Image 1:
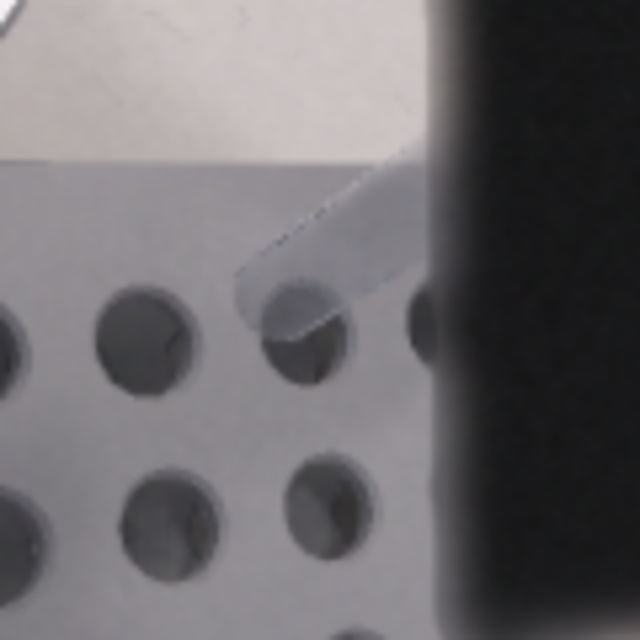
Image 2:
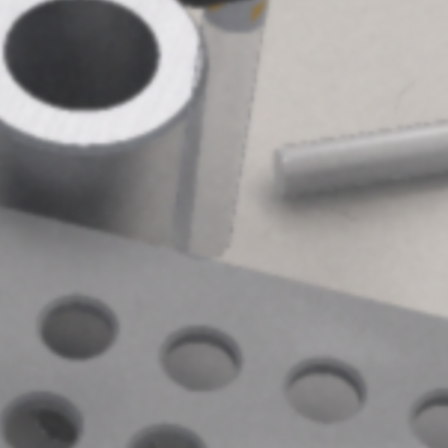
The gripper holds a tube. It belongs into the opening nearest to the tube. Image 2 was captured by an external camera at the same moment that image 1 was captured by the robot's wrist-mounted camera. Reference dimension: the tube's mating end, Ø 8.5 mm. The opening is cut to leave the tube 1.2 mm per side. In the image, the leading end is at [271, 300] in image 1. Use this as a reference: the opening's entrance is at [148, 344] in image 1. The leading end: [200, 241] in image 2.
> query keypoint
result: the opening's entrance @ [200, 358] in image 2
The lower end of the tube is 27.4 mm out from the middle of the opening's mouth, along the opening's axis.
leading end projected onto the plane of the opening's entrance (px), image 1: [133, 352]
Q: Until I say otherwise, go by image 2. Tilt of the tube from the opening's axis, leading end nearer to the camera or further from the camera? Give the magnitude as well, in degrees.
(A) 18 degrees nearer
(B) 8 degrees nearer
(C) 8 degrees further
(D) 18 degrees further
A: B
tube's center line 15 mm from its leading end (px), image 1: [357, 242]
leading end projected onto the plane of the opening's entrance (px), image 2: [187, 359]
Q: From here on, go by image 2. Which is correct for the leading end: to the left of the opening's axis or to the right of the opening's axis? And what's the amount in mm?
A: 1.9 mm left
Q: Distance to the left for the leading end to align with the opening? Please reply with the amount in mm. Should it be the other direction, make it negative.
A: -1.9
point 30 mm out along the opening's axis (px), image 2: [215, 228]
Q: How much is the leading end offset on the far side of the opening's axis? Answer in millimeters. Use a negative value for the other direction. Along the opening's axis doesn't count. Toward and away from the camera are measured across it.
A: -0.4
